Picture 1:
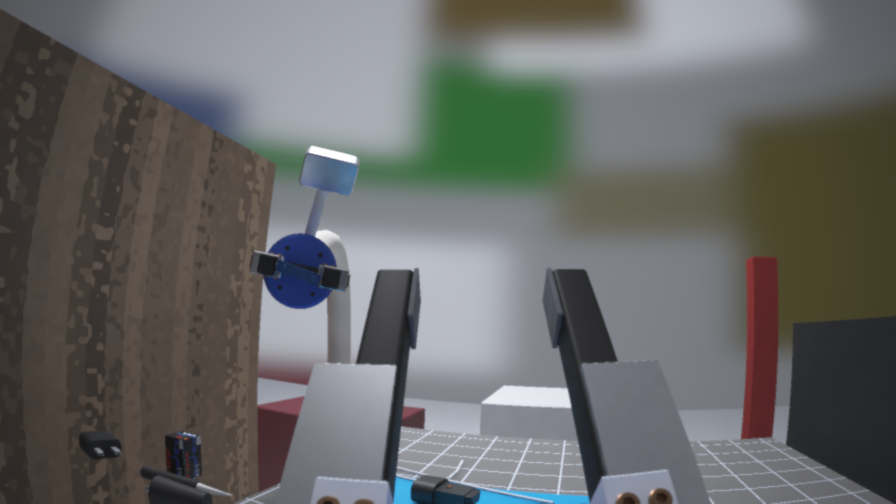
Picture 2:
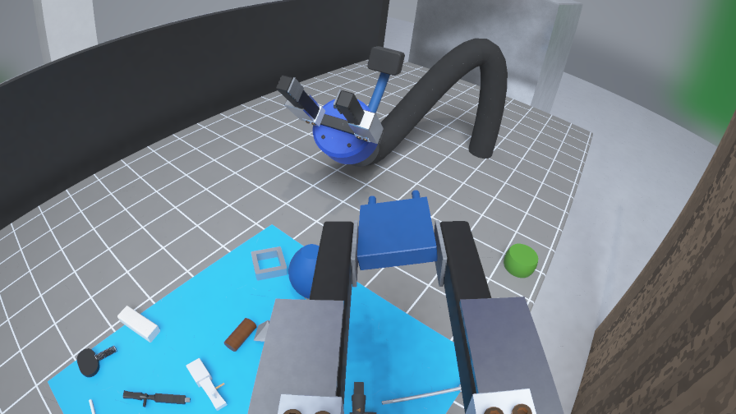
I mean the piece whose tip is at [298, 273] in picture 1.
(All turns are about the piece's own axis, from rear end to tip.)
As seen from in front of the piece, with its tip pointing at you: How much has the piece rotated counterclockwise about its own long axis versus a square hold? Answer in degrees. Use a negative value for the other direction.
-9
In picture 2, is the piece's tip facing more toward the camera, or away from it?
Away
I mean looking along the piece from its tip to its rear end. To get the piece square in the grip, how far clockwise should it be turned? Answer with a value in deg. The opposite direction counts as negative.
-9
